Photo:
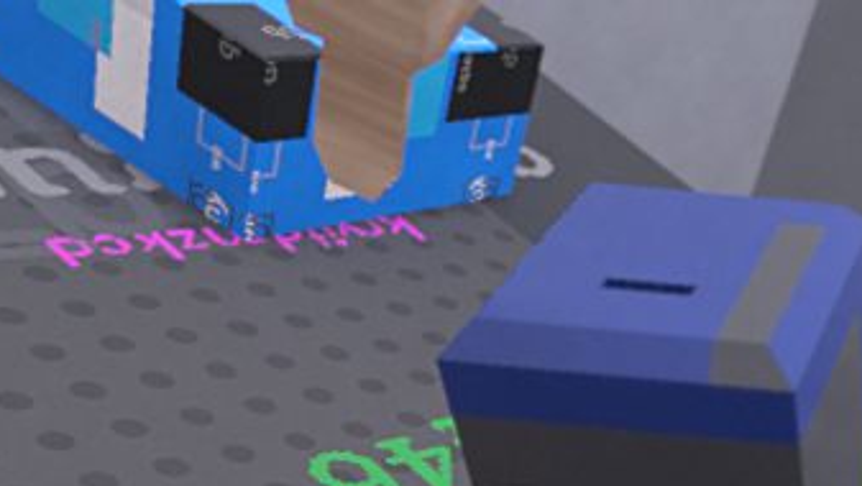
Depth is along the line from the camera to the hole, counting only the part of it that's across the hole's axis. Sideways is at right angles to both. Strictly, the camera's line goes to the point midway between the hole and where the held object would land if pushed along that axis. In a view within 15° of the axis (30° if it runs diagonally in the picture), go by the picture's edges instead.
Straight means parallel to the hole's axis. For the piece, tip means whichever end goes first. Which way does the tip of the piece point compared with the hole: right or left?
Left
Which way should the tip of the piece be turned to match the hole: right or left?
Right
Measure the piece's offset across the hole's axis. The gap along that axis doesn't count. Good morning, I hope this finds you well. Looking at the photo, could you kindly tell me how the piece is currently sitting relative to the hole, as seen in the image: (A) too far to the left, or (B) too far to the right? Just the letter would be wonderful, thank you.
A
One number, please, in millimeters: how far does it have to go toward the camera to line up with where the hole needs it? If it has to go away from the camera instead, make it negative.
+12 mm
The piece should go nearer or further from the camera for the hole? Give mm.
Nearer, 12 mm.
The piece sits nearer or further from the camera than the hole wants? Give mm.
Further, 12 mm.
